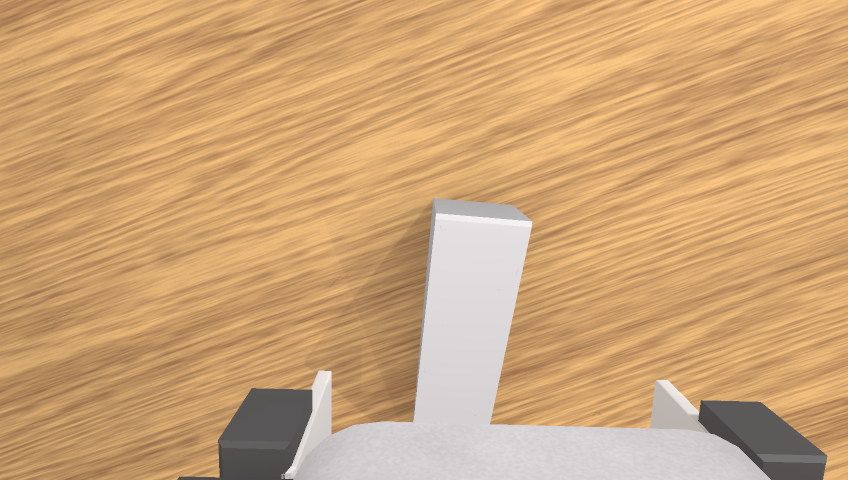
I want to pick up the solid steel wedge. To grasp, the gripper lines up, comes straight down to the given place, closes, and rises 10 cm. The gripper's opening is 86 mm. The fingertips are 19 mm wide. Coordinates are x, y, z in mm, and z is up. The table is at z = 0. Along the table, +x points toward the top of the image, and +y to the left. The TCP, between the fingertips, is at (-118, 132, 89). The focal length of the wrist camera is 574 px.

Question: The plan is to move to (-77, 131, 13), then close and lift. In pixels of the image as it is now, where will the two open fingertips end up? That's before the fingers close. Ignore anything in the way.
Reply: (363, 211) and (586, 218)

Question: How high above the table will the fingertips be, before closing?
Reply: 13 mm

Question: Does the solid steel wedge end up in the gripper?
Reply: Yes.

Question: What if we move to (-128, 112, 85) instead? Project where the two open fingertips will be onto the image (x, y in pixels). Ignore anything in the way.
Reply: (407, 430) and (714, 438)
